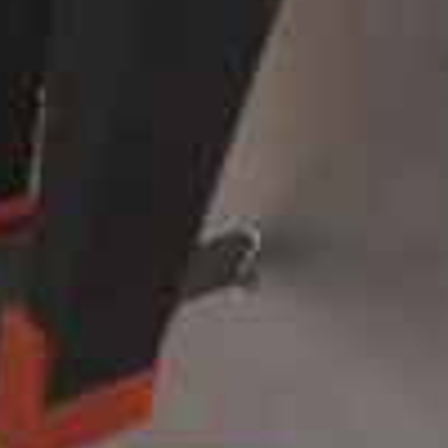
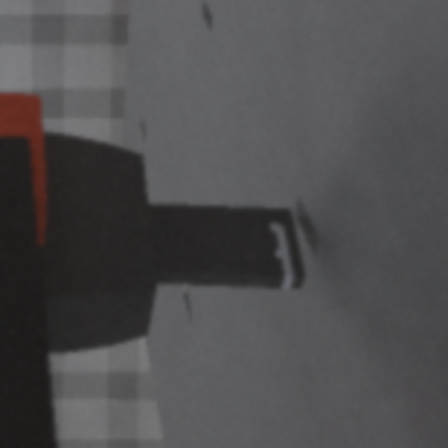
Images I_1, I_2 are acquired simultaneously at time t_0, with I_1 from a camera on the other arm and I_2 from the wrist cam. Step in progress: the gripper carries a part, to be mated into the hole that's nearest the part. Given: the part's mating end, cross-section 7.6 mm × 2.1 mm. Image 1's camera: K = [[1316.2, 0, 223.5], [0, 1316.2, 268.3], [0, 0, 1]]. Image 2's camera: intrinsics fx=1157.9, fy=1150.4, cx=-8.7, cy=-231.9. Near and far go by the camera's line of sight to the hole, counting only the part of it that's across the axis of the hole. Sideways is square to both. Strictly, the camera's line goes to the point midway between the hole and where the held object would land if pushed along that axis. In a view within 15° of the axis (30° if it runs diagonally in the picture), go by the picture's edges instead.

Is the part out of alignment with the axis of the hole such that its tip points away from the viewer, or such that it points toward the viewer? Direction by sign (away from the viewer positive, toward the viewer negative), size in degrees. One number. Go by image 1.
0

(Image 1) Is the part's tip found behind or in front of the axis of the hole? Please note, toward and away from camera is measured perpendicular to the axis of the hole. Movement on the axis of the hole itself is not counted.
In front

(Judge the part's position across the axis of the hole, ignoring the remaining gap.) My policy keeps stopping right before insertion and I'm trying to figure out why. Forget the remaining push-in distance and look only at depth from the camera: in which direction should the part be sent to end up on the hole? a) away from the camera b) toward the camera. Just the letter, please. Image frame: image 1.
a

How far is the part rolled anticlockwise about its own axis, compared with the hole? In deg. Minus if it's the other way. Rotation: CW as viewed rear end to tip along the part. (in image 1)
-25

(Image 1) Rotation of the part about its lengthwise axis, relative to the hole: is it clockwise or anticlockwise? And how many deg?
Clockwise, 25°

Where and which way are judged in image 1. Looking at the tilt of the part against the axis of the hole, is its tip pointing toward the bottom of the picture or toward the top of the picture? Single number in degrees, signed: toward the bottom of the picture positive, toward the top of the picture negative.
0

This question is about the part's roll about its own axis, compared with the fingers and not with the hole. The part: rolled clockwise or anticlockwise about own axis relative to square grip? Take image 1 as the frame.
Clockwise

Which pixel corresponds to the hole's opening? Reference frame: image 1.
(250, 260)

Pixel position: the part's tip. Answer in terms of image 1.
(252, 253)

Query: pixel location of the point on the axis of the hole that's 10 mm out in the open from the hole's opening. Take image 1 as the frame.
(189, 280)

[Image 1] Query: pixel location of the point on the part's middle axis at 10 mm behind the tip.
(190, 273)

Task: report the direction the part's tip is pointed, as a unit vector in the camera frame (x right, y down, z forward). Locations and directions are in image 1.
[0.72, -0.24, 0.65]

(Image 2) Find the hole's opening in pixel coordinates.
(306, 225)

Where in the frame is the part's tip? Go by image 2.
(296, 248)

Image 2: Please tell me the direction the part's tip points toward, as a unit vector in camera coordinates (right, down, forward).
[1.00, 0.04, -0.01]

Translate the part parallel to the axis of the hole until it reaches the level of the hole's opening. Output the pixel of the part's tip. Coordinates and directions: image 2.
(309, 248)

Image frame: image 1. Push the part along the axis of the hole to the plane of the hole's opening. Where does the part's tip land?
(259, 251)

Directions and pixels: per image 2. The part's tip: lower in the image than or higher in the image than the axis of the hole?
Lower
